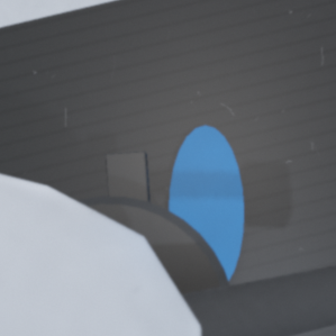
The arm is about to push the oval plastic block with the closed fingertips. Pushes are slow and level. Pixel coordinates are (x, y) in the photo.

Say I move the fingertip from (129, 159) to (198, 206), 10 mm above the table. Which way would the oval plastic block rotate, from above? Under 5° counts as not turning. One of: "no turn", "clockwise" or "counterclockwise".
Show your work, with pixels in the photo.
In the photo, it goes mostly right.
The center of mass is at (206, 211).
The push's line passes through the center of mass.
Pushing right, through the center of mass, slides it with almost no turn.
Answer: no turn
